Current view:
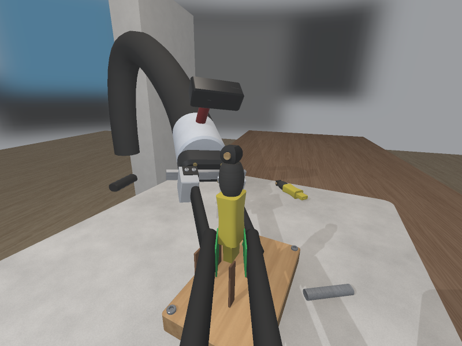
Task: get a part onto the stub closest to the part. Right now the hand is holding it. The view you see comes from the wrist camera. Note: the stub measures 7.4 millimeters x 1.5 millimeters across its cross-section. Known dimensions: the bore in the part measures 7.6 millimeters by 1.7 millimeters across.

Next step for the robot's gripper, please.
Move the part 1 mm to the right and 1 mm further from the camera. Then push it straight on.
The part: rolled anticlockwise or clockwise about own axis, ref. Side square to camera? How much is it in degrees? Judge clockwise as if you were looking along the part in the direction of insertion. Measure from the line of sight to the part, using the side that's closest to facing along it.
26 degrees clockwise
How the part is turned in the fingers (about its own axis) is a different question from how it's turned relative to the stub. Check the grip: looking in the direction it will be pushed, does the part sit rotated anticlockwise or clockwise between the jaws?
It sits rotated clockwise between the jaws.
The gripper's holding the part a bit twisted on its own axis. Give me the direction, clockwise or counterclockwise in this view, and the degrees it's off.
Clockwise, 26°
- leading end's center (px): (231, 256)
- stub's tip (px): (232, 263)
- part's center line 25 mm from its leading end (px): (231, 223)
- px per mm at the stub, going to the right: 1.5
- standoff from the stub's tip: 7 mm
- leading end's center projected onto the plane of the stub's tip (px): (231, 264)
